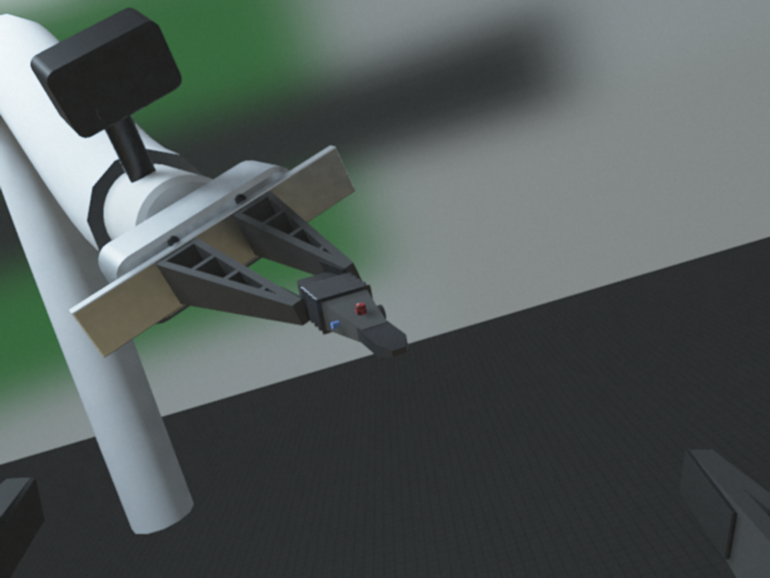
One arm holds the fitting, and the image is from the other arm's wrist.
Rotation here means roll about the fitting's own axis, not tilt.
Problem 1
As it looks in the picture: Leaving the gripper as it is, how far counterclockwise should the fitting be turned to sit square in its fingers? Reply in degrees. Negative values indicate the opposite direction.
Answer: 16.7
